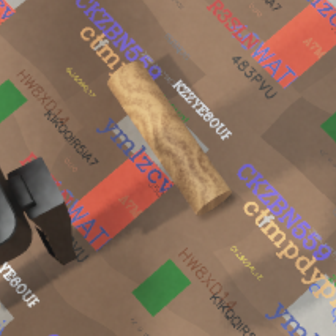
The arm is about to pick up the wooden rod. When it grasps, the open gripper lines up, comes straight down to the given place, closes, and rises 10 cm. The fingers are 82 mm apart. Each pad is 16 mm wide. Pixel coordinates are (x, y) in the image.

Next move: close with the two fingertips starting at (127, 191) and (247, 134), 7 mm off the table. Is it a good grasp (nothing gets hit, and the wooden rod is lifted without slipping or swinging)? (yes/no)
yes
